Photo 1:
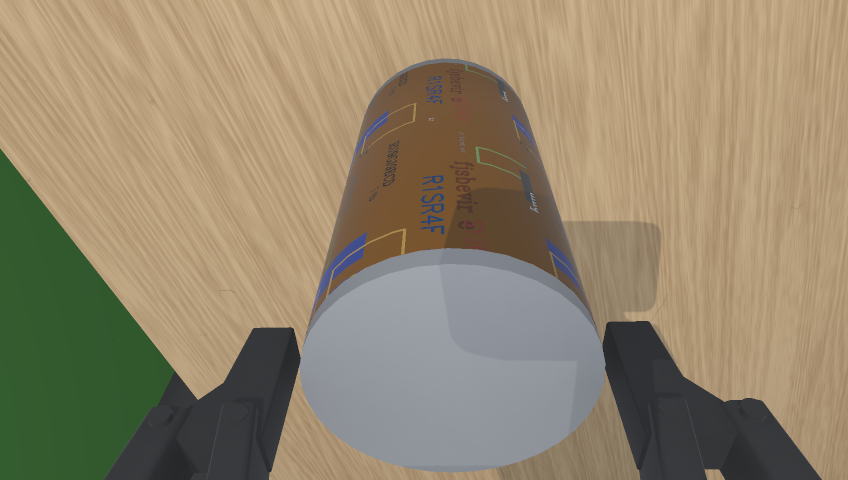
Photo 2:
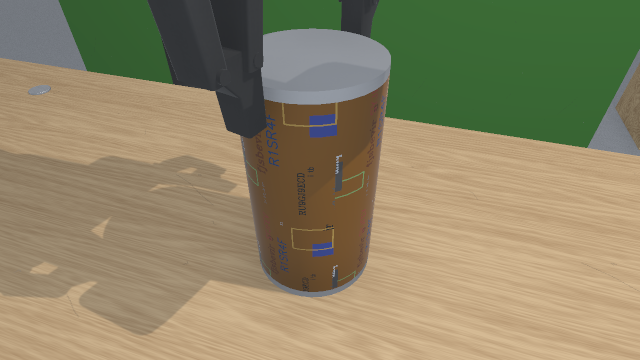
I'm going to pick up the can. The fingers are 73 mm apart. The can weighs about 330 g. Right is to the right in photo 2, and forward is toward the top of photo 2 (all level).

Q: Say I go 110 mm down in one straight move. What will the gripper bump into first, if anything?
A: The can
